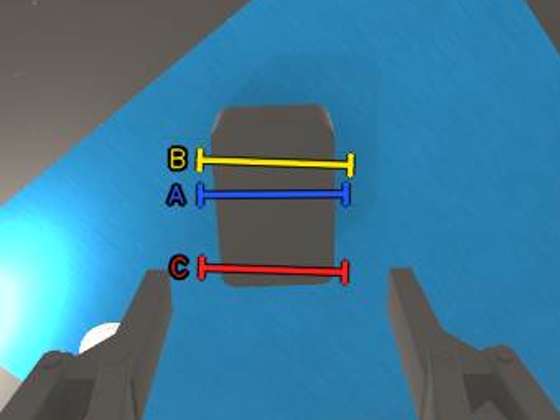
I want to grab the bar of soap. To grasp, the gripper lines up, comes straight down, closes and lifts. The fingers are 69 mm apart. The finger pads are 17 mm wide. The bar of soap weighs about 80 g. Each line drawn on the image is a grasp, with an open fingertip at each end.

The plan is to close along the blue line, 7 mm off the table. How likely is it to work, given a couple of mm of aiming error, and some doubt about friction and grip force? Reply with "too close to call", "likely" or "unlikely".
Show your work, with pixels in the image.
Open fingertips: [200, 194] and [346, 193]
Way in: clear.
The fingers overlap it by 17 mm from their tips.
Width at the pads: 52 mm
Once gripped, the pads press on it head-on.
Weight: about 80 g
Center of mass: [275, 196], 2 mm horizontally from the middle of where it's gripped
The pads can hold that.
Answer: likely
